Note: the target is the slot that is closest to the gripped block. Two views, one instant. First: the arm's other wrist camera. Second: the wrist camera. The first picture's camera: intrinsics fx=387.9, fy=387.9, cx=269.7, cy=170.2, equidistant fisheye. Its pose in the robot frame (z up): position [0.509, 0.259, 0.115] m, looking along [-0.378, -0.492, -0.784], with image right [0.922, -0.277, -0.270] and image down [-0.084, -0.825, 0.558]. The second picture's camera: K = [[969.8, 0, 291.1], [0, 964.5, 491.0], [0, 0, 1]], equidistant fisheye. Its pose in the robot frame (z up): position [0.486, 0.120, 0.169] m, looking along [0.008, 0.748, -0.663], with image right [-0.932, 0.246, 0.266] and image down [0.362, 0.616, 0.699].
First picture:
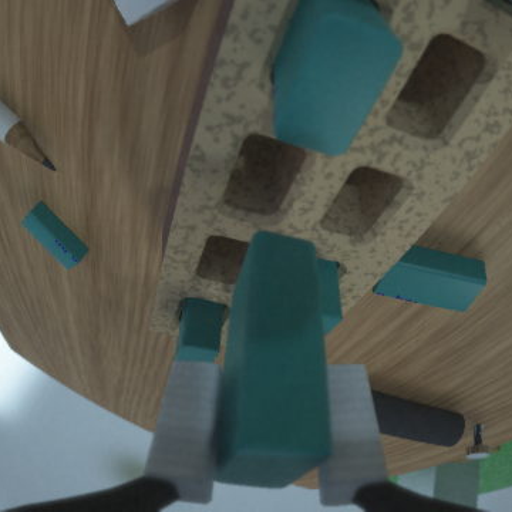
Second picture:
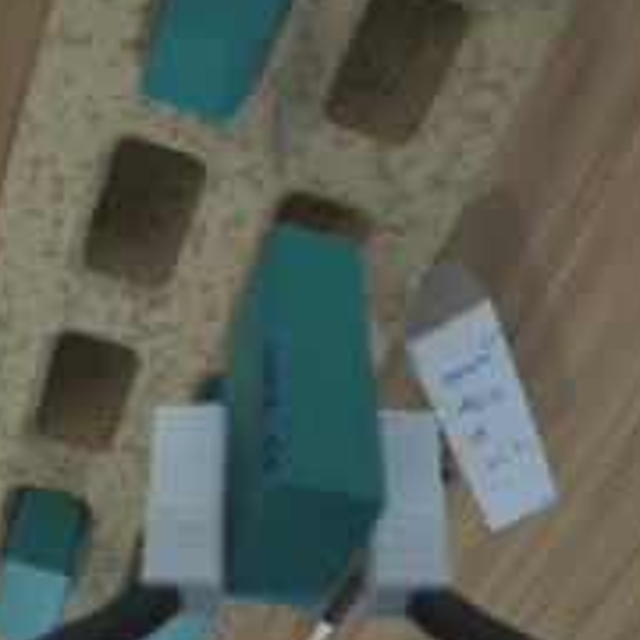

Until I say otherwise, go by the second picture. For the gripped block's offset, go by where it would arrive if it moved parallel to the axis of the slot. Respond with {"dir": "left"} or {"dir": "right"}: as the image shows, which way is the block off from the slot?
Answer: {"dir": "left"}
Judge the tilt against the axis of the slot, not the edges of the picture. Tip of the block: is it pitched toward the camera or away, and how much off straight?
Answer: Toward, 10°
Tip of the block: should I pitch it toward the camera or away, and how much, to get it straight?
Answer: Away, 10°
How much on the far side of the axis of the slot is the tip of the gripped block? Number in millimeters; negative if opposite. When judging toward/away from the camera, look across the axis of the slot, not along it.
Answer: -7.5
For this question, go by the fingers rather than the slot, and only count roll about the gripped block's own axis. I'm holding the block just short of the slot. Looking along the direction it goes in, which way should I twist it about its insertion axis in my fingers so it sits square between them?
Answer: Counterclockwise
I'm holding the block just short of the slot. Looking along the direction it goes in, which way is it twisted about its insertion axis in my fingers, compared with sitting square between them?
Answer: Clockwise
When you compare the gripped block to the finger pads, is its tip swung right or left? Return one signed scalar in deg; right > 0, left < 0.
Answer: 0
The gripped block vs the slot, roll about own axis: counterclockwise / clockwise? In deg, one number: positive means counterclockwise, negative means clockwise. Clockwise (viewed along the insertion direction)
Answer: 3
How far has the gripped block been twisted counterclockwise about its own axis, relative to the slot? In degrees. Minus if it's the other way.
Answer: 3
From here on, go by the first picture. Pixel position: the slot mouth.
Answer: (261, 184)
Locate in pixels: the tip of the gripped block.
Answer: (271, 272)
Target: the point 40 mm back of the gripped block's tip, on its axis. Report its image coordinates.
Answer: (265, 454)
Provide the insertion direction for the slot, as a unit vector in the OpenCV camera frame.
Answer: [0.02, -0.65, 0.76]
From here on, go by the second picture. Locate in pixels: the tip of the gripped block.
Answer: (290, 293)
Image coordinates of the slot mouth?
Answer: (304, 273)
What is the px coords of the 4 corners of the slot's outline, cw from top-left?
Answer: (287, 191), (378, 223), (318, 348), (233, 321)
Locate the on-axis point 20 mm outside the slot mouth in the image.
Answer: (307, 338)
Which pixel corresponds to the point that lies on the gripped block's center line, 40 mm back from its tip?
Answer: (296, 528)
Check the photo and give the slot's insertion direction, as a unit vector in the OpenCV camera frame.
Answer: [-0.02, -0.65, 0.76]
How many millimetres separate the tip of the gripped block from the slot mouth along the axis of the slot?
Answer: 20.0 mm
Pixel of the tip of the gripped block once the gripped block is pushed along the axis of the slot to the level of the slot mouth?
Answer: (288, 231)
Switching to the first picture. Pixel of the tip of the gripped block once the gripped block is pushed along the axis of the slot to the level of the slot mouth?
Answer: (272, 206)
